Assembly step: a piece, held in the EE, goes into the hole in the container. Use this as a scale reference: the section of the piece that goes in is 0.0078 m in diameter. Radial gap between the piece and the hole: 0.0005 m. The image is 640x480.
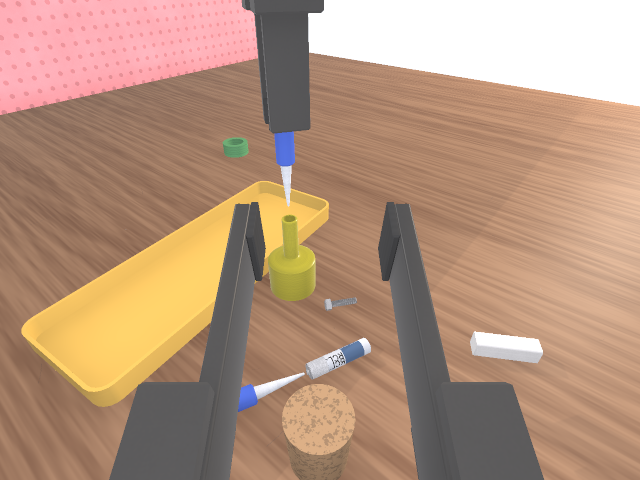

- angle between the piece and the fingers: 0.0°
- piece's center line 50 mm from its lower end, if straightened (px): [284, 137]
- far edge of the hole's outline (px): [289, 215]
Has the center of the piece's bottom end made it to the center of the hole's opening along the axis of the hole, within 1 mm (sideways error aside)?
no
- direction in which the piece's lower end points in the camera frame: [0.01, 0.82, 0.58]
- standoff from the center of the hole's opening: 8.5 mm
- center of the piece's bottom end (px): [288, 205]
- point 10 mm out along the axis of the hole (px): [288, 206]
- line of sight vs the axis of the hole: 56.9°
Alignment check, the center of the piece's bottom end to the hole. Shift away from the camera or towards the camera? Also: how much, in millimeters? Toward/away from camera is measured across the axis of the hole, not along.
towards, 3.5 mm
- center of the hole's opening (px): [289, 218]
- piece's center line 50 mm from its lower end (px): [284, 136]
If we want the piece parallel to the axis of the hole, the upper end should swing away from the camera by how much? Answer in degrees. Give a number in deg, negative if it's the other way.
-2.0
